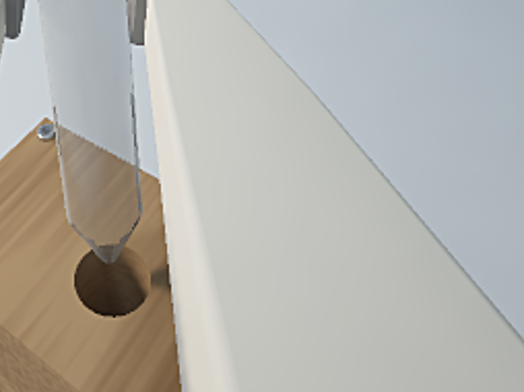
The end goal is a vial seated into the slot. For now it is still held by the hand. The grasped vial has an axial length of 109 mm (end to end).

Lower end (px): x=108, y=254
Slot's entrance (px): x=112, y=278
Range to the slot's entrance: 19.5 cm
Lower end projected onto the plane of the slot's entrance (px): x=110, y=277
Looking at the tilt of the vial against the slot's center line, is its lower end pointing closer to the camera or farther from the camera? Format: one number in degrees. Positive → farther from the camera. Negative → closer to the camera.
-2
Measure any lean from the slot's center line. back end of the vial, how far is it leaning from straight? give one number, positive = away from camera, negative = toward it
+2°
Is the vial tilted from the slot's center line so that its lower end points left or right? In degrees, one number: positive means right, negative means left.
0
